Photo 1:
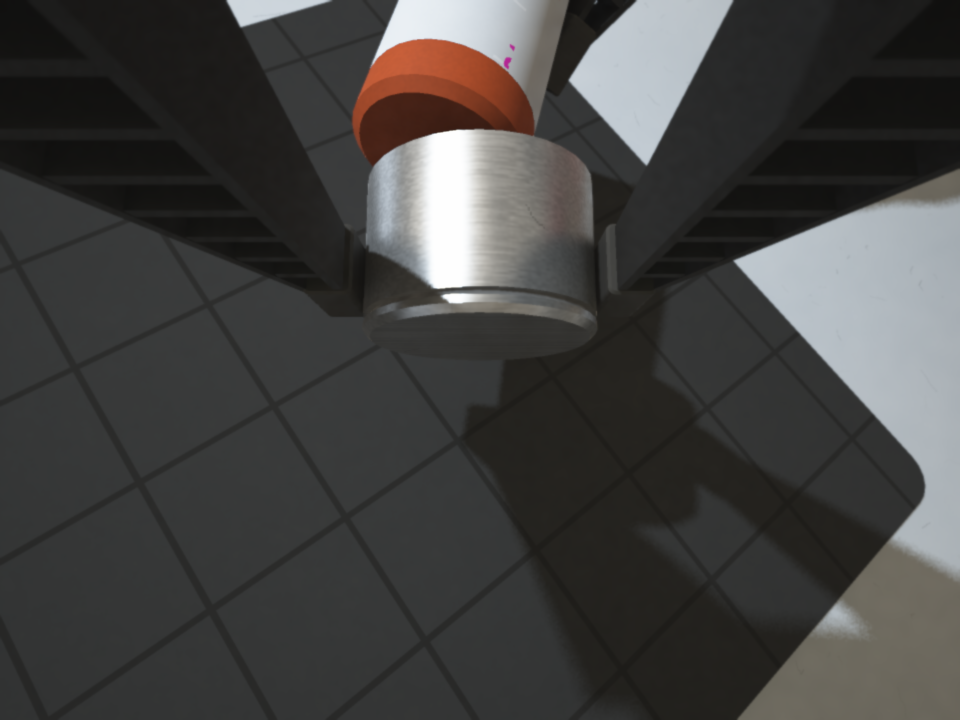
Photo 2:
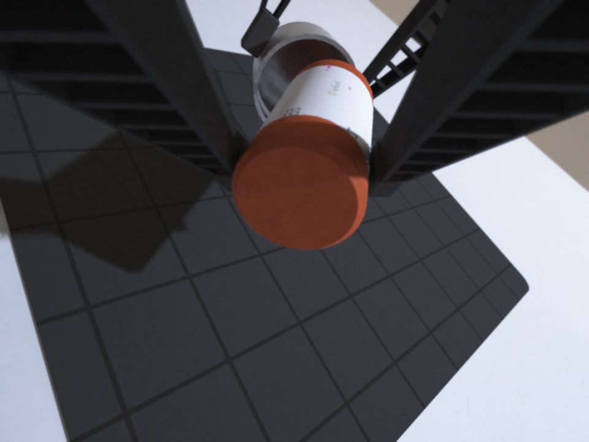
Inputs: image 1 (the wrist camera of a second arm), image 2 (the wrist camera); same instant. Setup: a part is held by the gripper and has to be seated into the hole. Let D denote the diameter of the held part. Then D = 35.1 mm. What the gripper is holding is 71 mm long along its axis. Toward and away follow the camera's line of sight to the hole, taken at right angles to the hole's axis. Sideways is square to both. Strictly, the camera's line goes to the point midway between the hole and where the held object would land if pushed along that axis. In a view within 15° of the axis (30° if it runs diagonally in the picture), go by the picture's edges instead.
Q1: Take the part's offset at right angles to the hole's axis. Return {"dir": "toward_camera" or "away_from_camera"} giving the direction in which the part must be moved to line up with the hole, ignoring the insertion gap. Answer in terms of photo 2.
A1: {"dir": "toward_camera"}
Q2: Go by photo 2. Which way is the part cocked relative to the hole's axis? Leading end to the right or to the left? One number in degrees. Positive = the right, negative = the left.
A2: 16
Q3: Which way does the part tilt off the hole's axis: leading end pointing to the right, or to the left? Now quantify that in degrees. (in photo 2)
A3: 16° right
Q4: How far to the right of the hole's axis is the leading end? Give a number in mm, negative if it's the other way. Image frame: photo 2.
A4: 6.3
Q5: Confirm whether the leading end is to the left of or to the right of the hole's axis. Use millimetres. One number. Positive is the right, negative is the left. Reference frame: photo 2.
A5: 6.3
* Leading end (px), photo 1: [436, 158]
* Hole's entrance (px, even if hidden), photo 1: [479, 193]
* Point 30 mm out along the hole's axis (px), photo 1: [479, 60]
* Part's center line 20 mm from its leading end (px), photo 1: [460, 84]
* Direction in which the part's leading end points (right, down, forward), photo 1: [-0.23, 0.90, -0.37]
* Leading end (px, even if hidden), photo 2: [329, 104]
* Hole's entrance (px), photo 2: [306, 92]
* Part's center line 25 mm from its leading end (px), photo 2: [321, 129]
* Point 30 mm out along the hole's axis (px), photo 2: [318, 120]
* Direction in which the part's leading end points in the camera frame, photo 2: [0.20, -0.61, 0.77]
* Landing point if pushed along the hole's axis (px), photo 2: [326, 99]
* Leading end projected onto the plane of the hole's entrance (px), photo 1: [435, 186]
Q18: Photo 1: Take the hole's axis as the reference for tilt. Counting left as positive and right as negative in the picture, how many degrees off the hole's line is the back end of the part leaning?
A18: -14°
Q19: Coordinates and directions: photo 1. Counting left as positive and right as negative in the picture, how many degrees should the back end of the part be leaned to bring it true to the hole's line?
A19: 14°
